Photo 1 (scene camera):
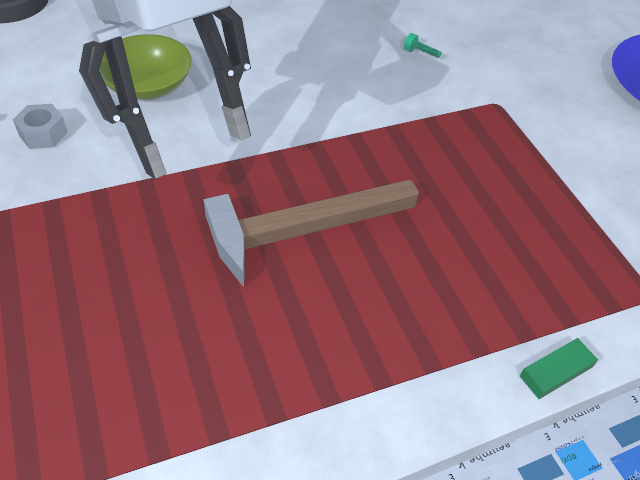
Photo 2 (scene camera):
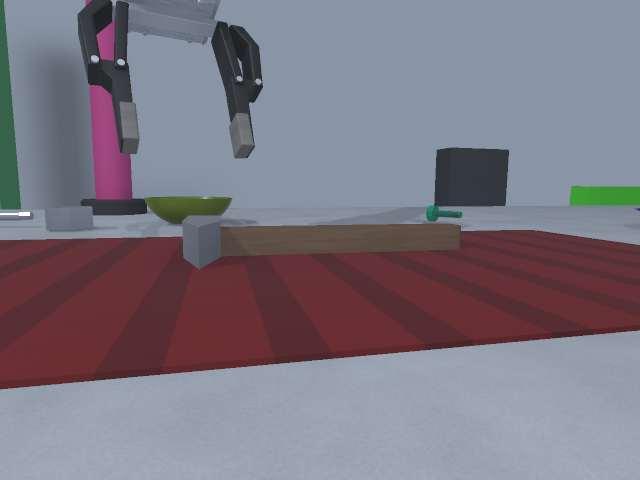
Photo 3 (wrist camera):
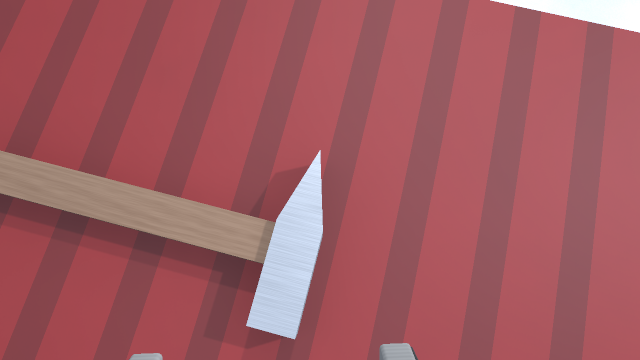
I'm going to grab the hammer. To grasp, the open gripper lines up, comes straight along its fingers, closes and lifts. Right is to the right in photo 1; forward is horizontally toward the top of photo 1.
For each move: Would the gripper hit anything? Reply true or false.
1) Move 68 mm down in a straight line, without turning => true
